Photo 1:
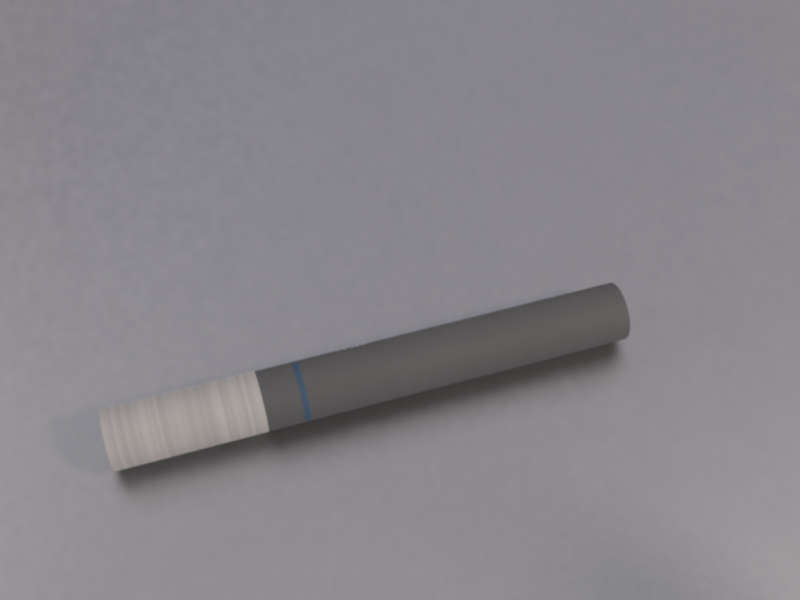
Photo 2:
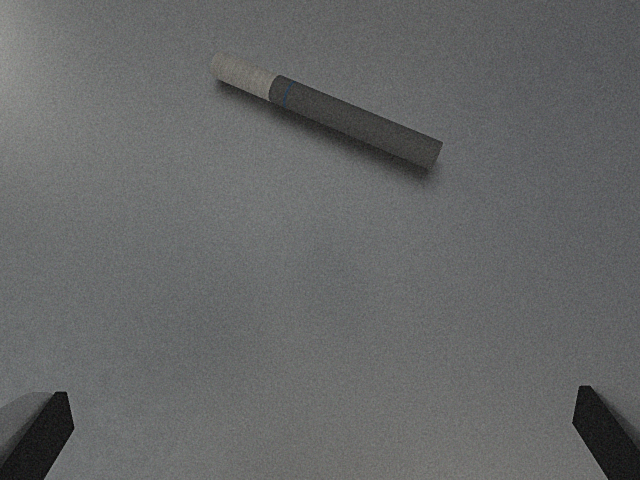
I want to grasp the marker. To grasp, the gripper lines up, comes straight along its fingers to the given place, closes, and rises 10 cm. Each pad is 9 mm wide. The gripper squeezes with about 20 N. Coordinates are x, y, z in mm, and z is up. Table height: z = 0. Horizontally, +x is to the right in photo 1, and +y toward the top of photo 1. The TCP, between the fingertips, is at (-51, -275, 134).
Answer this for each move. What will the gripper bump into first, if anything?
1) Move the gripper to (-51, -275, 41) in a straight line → Nothing
